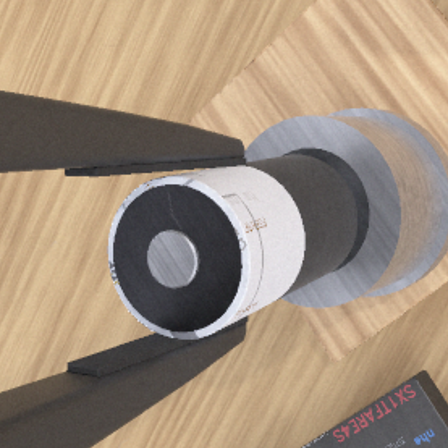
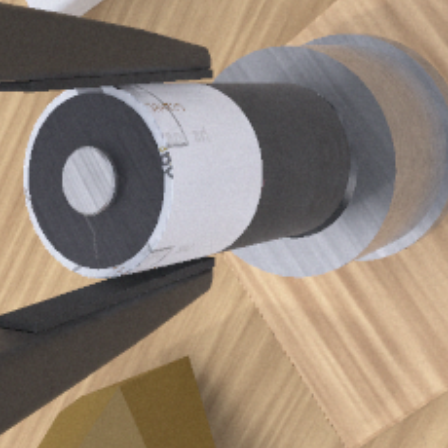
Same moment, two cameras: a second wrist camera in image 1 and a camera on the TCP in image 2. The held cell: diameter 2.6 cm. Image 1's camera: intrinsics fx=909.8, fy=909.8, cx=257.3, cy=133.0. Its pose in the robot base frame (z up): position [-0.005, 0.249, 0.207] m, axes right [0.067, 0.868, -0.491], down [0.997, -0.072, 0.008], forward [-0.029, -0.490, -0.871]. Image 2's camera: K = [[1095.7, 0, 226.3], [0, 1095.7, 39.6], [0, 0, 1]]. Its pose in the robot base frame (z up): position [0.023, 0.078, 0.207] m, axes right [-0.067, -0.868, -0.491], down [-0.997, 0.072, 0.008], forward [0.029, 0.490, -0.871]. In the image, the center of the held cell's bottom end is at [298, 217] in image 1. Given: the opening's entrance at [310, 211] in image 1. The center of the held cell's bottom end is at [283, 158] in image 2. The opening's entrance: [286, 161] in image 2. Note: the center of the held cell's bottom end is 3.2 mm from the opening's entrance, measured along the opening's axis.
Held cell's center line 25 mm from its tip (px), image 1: [245, 234]
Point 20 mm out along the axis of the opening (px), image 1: [263, 220]
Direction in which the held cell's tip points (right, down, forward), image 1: [0.43, -0.05, 0.90]
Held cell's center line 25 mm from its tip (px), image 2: [200, 168]
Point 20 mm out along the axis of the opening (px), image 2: [230, 174]
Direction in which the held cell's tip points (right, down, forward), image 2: [0.55, 0.03, 0.83]
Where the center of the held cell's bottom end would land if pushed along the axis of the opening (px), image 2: [291, 156]
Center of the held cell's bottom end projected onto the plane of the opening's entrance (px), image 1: [305, 215]

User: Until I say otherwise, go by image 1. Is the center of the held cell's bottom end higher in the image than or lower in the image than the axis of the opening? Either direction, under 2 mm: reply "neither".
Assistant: neither

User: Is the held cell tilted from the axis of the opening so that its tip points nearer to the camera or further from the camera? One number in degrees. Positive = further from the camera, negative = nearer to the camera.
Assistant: 3

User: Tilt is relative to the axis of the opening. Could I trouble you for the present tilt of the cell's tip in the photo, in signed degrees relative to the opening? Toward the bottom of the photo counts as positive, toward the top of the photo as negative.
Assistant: -3°

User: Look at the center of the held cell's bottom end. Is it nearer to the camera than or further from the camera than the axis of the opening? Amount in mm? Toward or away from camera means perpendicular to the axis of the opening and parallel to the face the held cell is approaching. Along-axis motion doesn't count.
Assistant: Further, 1.2 mm
